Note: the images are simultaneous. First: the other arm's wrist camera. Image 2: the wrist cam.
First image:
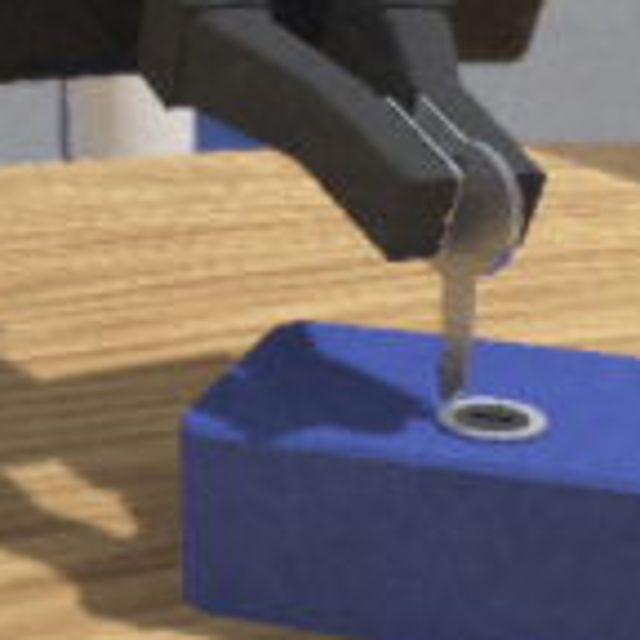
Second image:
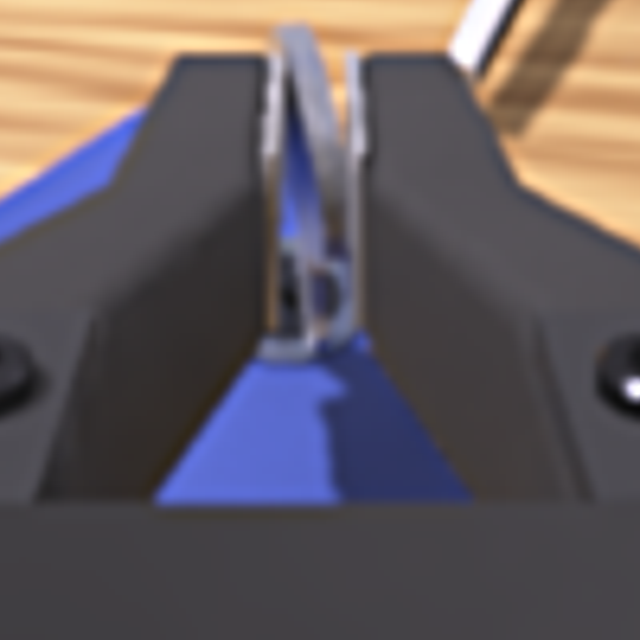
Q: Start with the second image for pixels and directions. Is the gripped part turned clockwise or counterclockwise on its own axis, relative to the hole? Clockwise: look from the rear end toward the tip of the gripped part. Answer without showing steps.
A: clockwise

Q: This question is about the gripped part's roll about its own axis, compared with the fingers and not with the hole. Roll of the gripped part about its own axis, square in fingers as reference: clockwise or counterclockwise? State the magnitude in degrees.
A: Hard to tell from this view: probably between 11 degrees clockwise and 22 degrees counterclockwise. A closer look or another angle would help.

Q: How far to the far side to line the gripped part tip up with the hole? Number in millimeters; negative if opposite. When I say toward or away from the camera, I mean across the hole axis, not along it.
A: 8

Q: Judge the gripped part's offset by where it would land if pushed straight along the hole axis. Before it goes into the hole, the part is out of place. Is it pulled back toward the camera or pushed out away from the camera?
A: Pulled back
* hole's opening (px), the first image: (492,417)
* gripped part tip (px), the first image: (448,398)
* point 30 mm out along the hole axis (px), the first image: (504,240)
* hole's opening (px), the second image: (287,296)
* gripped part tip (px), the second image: (317,345)
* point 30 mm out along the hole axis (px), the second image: (282,107)
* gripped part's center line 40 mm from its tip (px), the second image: (305,82)
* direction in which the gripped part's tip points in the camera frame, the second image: [0.03, 0.71, 0.70]
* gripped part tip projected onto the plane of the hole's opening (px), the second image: (317,351)
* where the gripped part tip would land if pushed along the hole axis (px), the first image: (448,405)

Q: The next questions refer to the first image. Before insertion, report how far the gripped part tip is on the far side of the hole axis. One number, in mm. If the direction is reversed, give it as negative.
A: 4

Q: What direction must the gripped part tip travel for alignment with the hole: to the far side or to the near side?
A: near side
